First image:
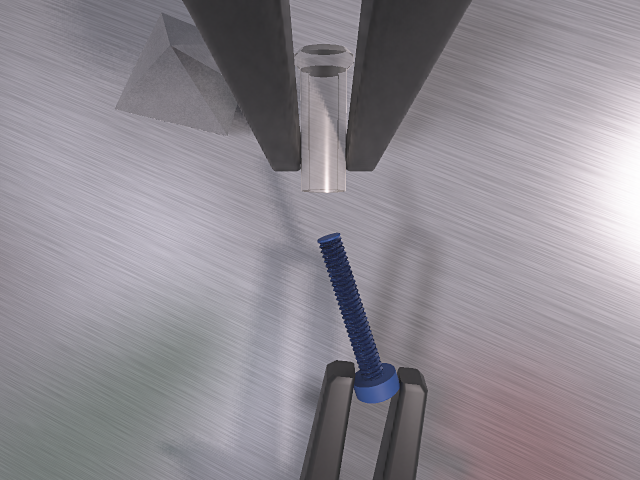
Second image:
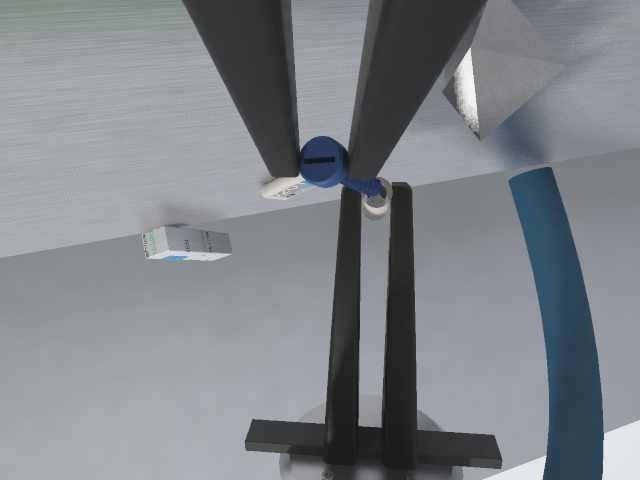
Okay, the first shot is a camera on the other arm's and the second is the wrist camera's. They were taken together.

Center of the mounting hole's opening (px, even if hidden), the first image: (323, 190)
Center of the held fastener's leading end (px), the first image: (328, 236)
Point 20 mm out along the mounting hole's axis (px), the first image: (323, 274)
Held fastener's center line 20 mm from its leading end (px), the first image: (353, 313)
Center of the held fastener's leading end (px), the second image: (373, 187)
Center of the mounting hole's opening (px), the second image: (376, 192)
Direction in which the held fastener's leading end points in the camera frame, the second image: [0.41, 0.05, 0.91]
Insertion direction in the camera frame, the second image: [0.11, 0.05, 0.99]
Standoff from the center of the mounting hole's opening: 11 mm
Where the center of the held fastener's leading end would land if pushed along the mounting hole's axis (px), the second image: (373, 193)
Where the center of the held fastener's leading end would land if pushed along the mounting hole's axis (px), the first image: (328, 190)
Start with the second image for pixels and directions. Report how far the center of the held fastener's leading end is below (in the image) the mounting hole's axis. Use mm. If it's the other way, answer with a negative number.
0
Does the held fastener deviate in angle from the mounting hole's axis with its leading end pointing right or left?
Right
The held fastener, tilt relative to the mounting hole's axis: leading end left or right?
Right
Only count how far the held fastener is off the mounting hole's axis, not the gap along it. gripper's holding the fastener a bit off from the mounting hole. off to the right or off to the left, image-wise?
to the left
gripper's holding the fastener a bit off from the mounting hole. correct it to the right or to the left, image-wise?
to the right
